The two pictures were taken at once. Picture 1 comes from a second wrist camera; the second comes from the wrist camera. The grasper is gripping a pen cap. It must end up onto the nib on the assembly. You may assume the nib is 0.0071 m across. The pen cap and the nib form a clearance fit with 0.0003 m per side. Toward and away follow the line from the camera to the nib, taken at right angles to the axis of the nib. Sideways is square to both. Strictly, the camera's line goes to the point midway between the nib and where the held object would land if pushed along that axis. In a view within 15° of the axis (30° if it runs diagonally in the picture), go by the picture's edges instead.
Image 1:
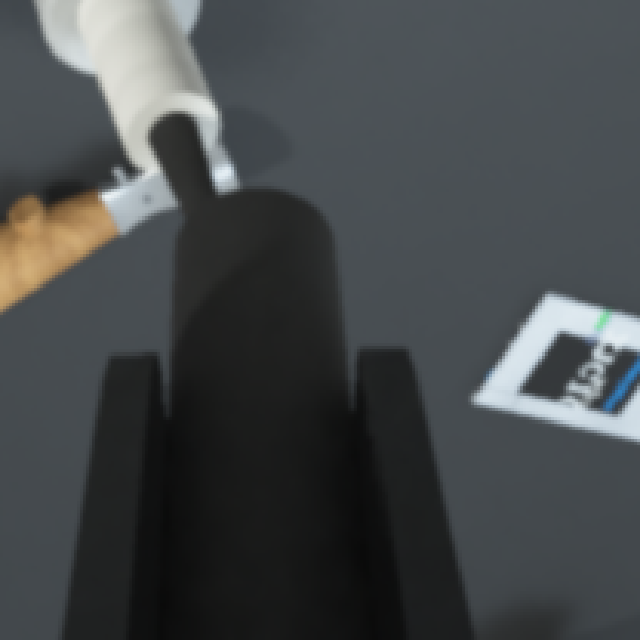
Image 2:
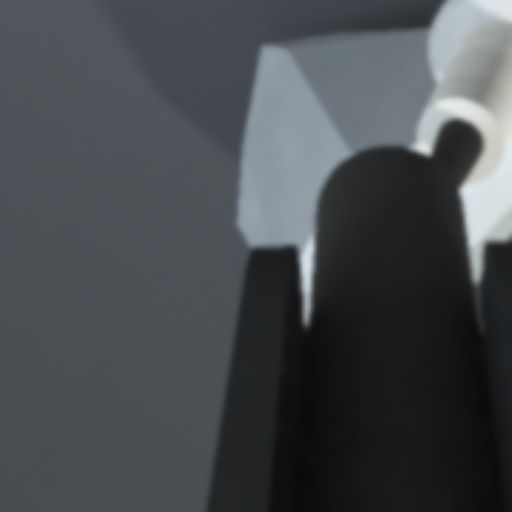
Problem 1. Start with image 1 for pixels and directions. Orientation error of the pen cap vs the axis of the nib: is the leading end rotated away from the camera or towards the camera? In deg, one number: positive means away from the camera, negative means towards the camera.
6
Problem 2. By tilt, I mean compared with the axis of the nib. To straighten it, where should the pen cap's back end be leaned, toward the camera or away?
It should be leaned away from the camera.
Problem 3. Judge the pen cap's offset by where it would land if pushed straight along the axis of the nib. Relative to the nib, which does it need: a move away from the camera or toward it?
toward
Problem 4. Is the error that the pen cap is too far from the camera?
Yes
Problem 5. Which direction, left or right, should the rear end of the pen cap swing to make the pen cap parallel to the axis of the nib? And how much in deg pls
15° right
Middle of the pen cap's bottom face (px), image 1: (255,248)
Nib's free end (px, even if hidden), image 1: (213,236)
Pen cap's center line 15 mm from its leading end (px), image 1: (261,468)
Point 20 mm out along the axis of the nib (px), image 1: (330,532)
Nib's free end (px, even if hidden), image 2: (428,210)
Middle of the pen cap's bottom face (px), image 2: (390,212)
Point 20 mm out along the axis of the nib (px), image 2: (333,413)
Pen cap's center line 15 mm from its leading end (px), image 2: (394,369)
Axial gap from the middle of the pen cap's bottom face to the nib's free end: 1.4 mm
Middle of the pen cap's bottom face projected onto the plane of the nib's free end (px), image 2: (395,201)
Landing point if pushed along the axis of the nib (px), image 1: (248,231)
